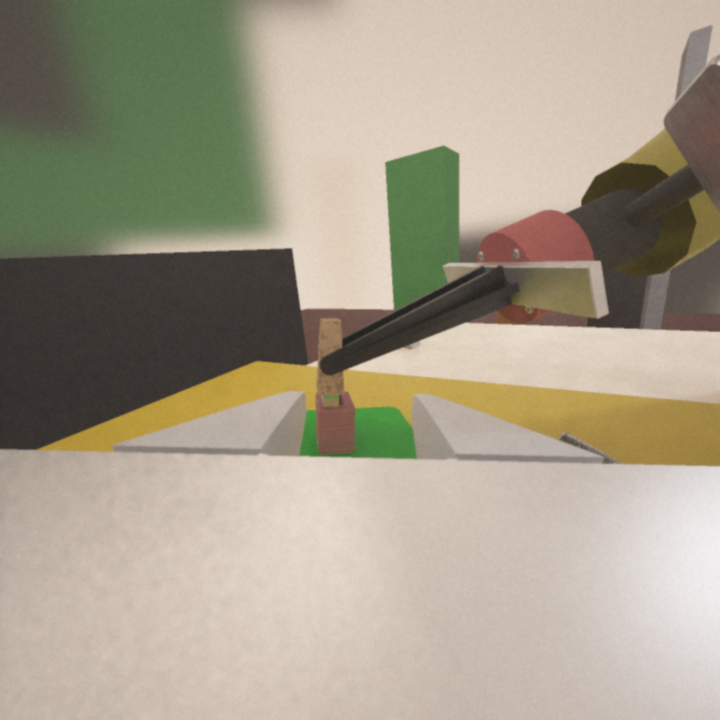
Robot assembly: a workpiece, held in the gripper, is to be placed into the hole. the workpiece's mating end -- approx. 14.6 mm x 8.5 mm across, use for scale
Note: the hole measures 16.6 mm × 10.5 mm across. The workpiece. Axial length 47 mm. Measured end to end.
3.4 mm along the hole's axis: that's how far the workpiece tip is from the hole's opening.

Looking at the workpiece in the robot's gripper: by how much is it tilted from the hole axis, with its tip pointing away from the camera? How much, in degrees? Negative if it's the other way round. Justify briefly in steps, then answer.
If it were straight, the workpiece would be seen about 67° from end-on
It's seen about 70° from end-on
Its rear end leans 70 - 67 = 3° away from the camera, so its tip points toward the camera
Answer: -3
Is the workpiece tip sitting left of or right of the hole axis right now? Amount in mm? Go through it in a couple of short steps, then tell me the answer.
Tip at (329, 402), hole at (334, 399)
Gap along the axis ≈ 3.4 mm
Pushed straight in, it lands at (329, 407)
Its miss has a component of 4.7 px left
Scale that way ≈ 1.69 px/mm
Offset = 4.7 / 1.69 = 2.8 mm
Answer: left, 2.8 mm
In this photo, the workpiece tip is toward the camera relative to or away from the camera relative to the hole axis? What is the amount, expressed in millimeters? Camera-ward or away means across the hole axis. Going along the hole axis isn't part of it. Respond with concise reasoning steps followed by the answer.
Tip at (329, 402), hole at (334, 399)
Gap along the axis ≈ 3.4 mm
Pushed straight in, it lands at (329, 407)
Its miss has a component of 8.0 px toward the camera
Scale that way ≈ 0.66 px/mm
Offset = 8.0 / 0.66 = 12.1 mm
Answer: toward, 12.1 mm
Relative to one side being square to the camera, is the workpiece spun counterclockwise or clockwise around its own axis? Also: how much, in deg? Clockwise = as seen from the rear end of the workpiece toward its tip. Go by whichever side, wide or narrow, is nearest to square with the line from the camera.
counterclockwise, 6°
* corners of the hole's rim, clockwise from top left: (324, 395), (341, 394), (344, 404), (327, 405)
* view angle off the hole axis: 68°
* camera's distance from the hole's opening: 20.7 cm
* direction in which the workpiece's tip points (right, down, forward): [-0.03, 0.97, 0.22]
